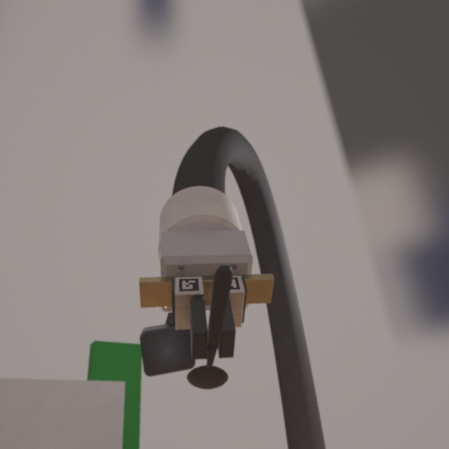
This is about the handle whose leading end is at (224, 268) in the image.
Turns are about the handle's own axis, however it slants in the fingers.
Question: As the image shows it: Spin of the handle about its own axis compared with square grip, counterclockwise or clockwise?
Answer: clockwise
